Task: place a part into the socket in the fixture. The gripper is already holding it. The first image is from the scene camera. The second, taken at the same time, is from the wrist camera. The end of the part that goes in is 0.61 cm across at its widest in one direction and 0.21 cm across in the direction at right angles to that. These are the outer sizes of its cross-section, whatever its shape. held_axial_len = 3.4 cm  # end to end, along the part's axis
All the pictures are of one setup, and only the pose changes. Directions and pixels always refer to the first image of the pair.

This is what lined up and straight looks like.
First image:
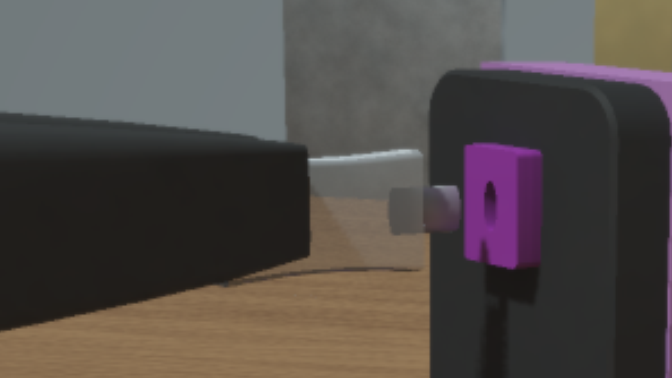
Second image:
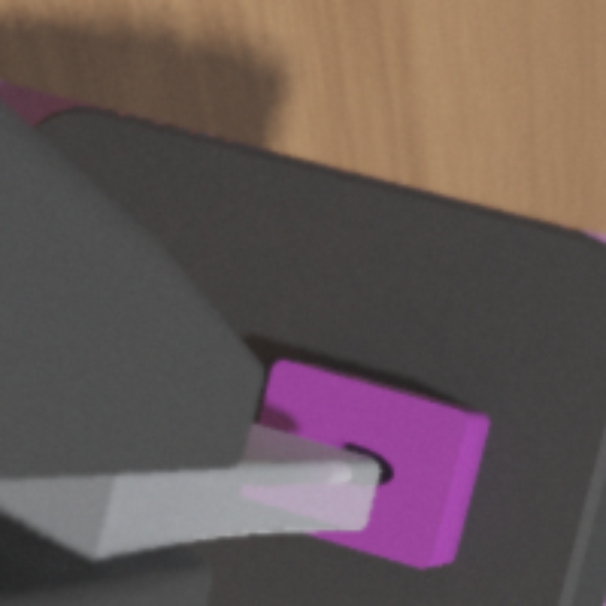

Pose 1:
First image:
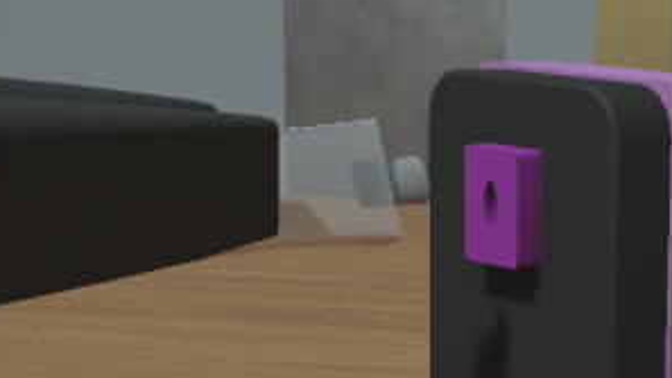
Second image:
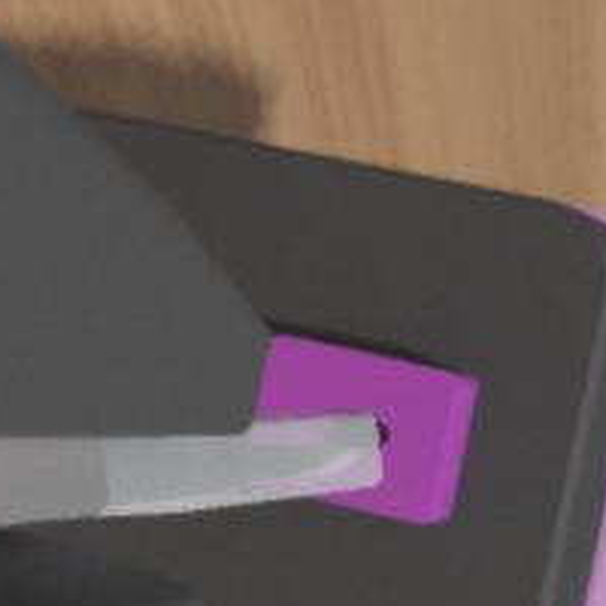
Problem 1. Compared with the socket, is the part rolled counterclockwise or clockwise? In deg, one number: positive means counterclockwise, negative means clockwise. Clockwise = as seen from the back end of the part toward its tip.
20
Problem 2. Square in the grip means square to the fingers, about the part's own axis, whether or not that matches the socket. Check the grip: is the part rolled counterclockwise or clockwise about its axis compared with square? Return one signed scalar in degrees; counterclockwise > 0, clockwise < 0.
22
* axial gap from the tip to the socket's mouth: 12 mm

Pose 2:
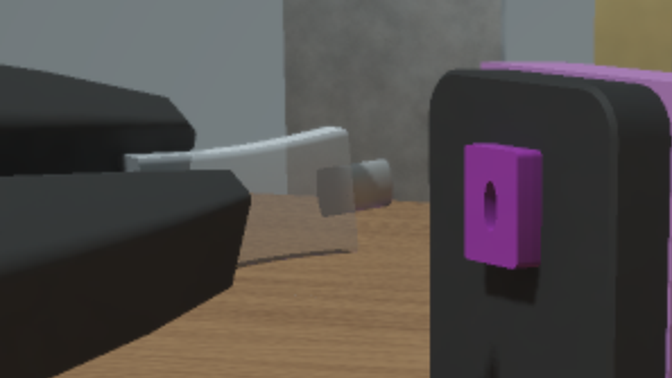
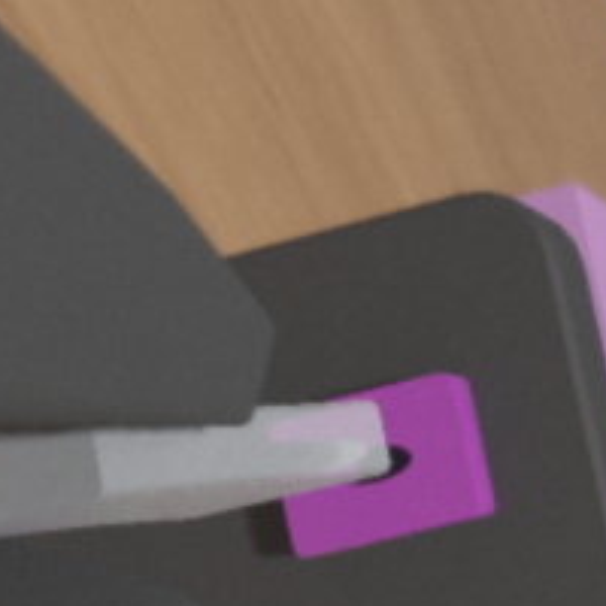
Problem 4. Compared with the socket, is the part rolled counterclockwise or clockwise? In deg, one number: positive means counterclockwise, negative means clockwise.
-1
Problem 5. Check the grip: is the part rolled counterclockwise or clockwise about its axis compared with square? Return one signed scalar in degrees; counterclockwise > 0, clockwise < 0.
27
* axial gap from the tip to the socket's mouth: 16 mm

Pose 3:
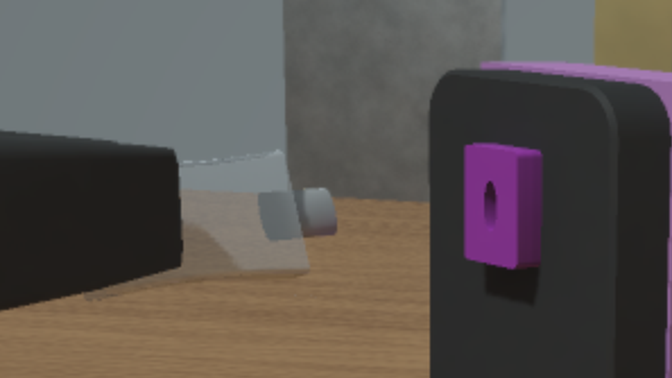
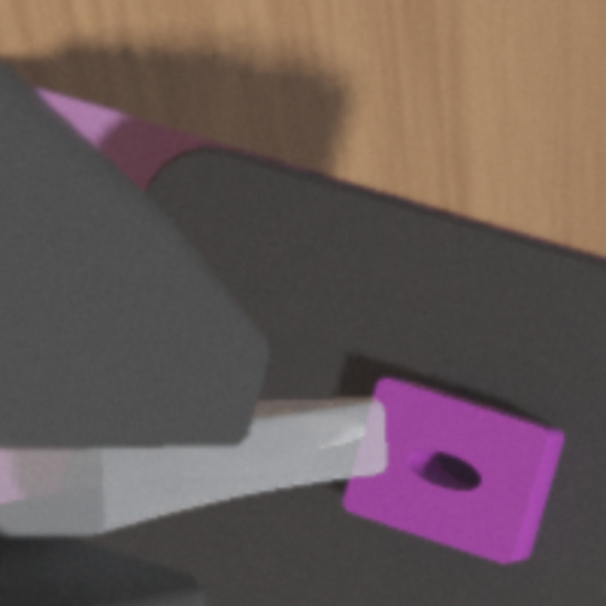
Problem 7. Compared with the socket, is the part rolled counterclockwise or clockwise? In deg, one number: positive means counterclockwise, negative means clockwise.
18
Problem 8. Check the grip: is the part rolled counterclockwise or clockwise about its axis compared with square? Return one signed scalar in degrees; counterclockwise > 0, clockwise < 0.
16
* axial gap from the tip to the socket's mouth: 22 mm

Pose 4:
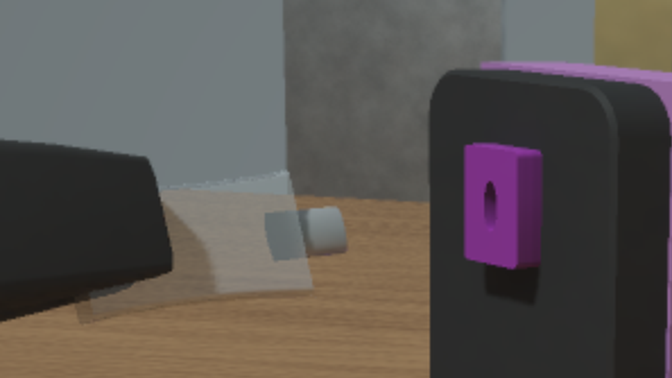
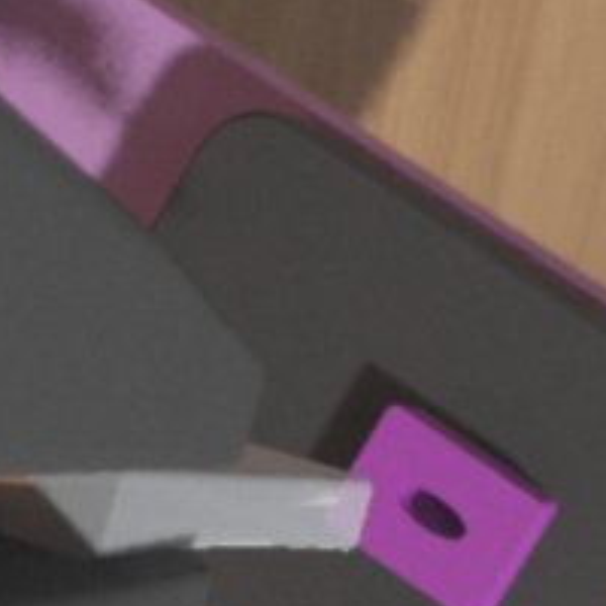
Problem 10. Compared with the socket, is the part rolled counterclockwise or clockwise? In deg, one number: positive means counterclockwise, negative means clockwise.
18
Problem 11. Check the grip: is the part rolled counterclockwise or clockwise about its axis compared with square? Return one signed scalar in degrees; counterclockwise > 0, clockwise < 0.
0
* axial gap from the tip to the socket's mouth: 21 mm
